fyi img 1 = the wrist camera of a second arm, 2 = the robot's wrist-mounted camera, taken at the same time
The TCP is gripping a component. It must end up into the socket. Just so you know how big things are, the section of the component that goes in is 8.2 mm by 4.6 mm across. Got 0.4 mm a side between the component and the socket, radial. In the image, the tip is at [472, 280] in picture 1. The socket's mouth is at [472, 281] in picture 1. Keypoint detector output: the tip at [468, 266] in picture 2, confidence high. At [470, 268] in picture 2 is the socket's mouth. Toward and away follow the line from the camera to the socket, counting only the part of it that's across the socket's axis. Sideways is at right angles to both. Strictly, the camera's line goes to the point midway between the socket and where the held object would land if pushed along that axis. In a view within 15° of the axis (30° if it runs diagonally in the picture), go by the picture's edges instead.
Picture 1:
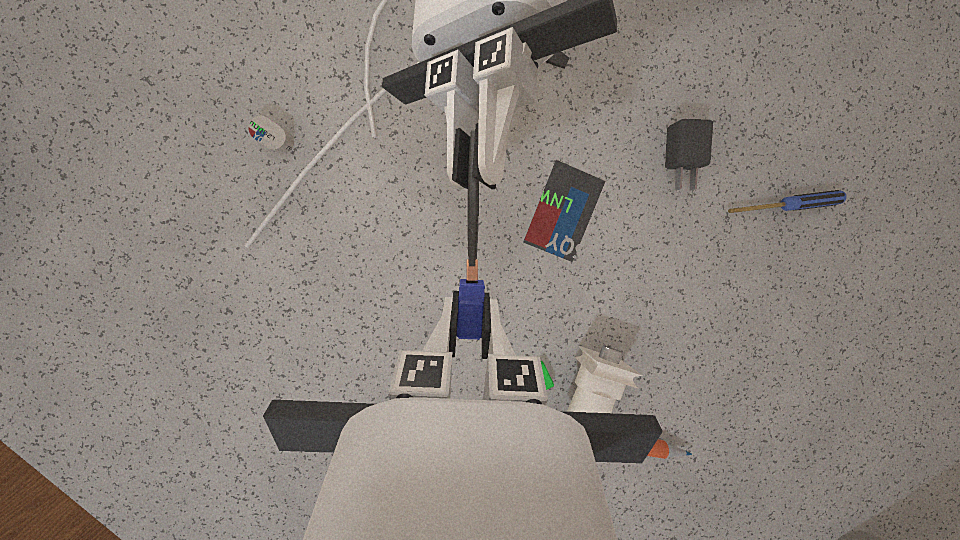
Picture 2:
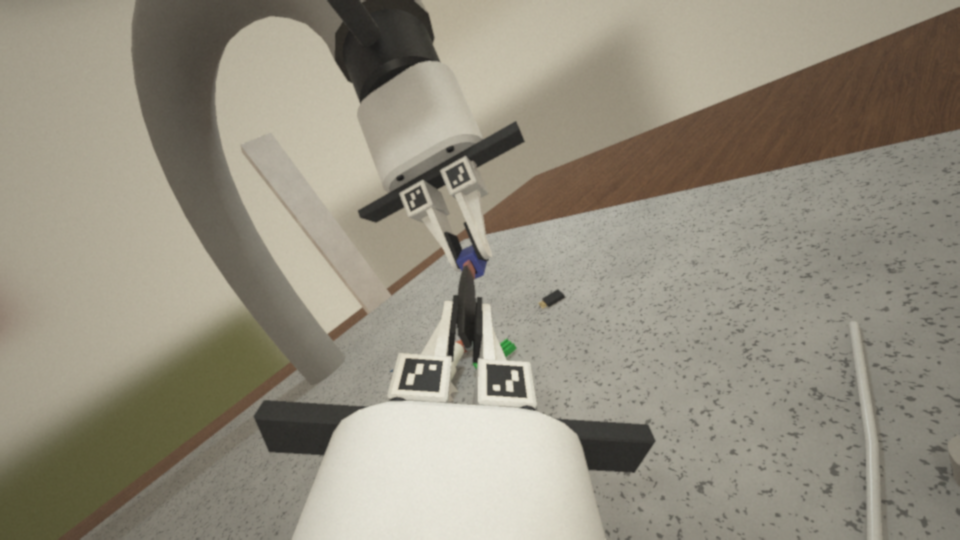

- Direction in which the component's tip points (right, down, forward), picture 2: [-0.01, -0.46, 0.89]
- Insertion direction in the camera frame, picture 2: [0.10, -0.35, 0.93]
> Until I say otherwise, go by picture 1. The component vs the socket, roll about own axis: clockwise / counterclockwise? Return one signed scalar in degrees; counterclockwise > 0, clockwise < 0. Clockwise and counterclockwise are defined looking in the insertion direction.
-4.8
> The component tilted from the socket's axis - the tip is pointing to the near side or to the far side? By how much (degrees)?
Near side, 8.7°
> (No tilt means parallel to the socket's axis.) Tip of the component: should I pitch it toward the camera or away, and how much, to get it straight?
Away, 8.7°
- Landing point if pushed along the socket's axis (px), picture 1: [472, 282]
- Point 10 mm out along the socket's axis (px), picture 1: [473, 259]
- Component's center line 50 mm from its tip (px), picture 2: [465, 319]
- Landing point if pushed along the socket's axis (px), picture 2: [468, 266]
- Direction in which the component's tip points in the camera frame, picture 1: [-0.01, 1.00, -0.02]
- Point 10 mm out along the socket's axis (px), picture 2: [467, 274]
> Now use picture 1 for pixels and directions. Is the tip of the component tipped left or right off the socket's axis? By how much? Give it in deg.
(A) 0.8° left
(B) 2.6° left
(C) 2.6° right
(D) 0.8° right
C
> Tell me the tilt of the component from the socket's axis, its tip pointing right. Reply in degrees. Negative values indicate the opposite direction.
2.6
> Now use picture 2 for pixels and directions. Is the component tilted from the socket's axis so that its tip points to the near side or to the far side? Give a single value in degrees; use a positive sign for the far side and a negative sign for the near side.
-4.0
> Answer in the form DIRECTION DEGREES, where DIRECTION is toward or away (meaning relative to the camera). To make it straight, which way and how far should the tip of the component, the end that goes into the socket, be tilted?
away 4.0
